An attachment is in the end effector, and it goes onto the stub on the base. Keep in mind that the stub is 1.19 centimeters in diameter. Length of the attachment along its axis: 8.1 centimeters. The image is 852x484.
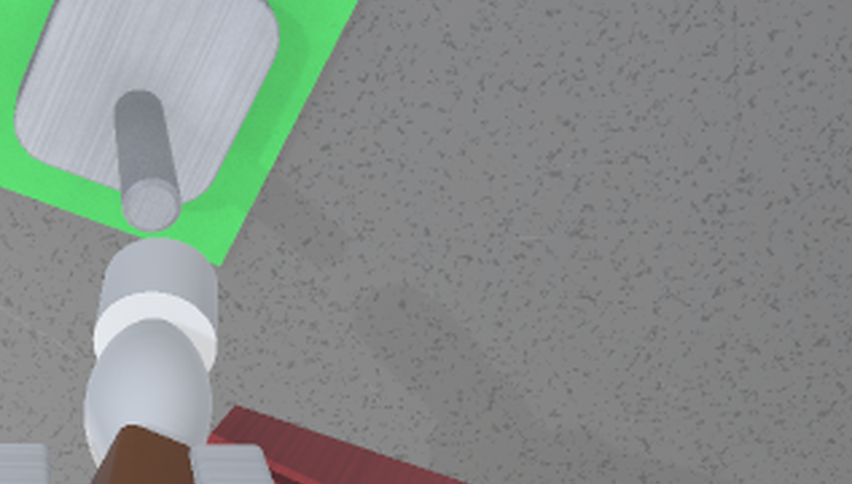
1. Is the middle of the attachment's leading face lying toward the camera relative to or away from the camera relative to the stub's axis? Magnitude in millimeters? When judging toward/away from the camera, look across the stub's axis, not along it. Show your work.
Leading end at [160, 286], stub at [152, 208]
Gap along the axis ≈ 25.9 mm
Pushed straight on, it lands at [151, 222]
Its miss has a component of 13.7 px away from the camera
Scale that way ≈ 4.52 px/mm
Offset = 13.7 / 4.52 = 3.0 mm
Answer: Away, 3.0 mm
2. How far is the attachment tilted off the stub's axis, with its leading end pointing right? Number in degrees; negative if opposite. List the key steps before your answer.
Leading end at [160, 286]
50 mm back along its center line: [141, 472]
If it were straight, that would be at [185, 461]
The difference has a component of 45.4 px left
At about 7.15 px/mm, that's 45.4 / 7.15 = 6.3 mm
Its back end leans asin(6.3 / 50) = 7° that way, so its leading end points right
Answer: +7
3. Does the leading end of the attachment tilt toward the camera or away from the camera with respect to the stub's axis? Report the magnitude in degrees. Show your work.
If it were straight, the attachment would be seen about 30° from end-on
It's seen about 32° from end-on
Its back end leans 32 - 30 = 2° away from the camera, so its leading end points toward the camera
Answer: Toward, 2°
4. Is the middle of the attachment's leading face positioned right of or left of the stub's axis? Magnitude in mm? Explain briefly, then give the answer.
Leading end at [160, 286], stub at [152, 208]
Gap along the axis ≈ 25.9 mm
Pushed straight on, it lands at [151, 222]
Its miss has a component of 2.3 px left
Scale that way ≈ 5.06 px/mm
Offset = 2.3 / 5.06 = 0.5 mm
Answer: Left, 0.5 mm
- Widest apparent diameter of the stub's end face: 48 px
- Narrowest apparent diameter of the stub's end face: 42 px
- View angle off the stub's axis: 26°
